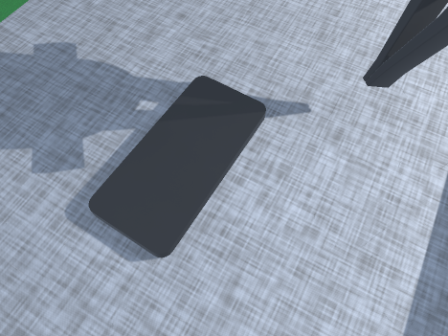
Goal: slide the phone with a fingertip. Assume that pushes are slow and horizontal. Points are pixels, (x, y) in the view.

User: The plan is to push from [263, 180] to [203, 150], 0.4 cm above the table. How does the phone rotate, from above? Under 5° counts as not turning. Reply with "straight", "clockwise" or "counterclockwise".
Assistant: counterclockwise
